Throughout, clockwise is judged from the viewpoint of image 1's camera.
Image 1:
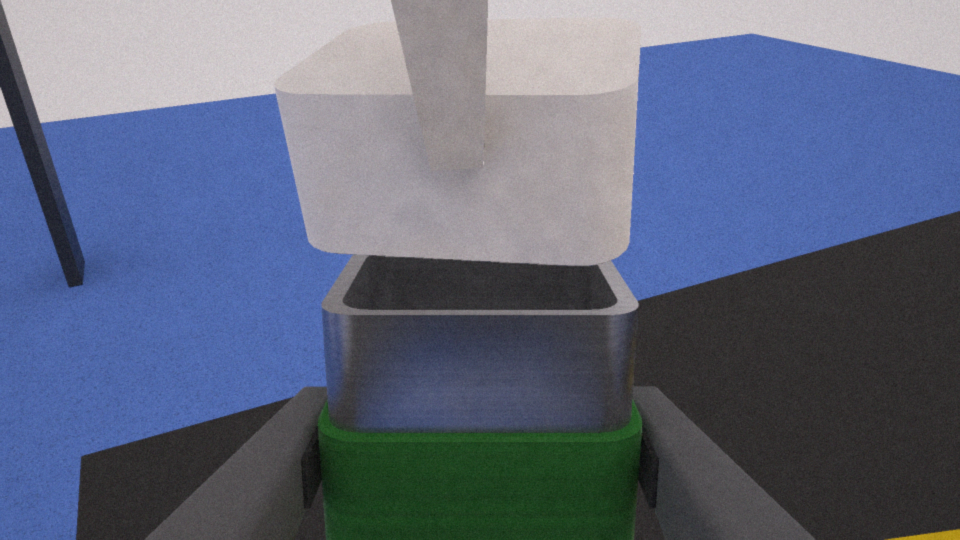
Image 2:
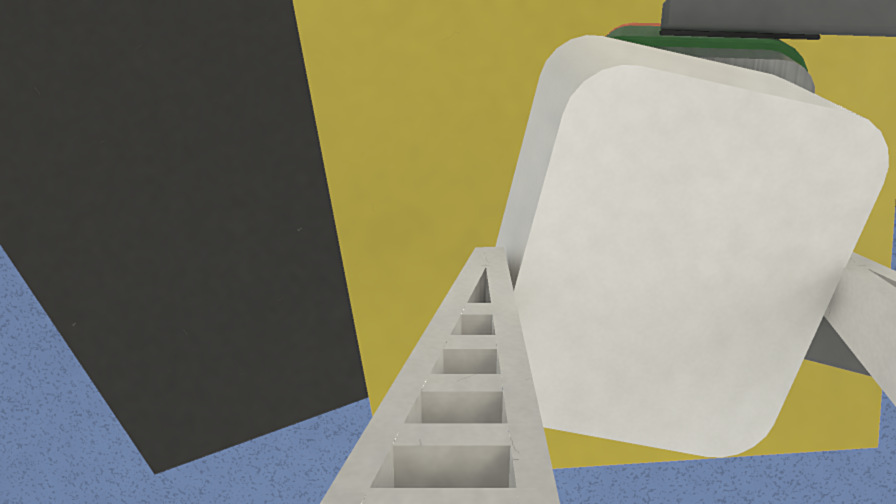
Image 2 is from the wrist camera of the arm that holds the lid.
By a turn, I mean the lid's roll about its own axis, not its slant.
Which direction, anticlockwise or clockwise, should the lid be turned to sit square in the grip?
Anticlockwise
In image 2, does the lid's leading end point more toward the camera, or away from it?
Away
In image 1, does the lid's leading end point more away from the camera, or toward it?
Away
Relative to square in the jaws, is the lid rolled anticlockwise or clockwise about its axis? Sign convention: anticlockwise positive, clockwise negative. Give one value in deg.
-12
